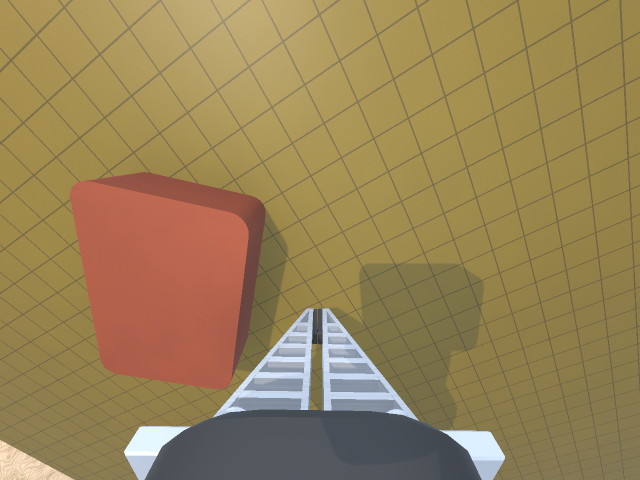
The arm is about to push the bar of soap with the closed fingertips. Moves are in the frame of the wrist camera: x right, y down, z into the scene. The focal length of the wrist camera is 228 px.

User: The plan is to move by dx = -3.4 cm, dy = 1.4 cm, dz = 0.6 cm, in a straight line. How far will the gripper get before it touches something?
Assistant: About 3.0 cm

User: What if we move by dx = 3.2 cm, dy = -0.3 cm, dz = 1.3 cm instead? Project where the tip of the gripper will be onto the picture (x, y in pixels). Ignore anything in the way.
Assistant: [377, 299]

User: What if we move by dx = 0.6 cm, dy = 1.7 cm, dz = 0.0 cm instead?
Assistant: [330, 349]

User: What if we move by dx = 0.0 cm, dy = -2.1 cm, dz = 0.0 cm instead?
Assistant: [317, 270]
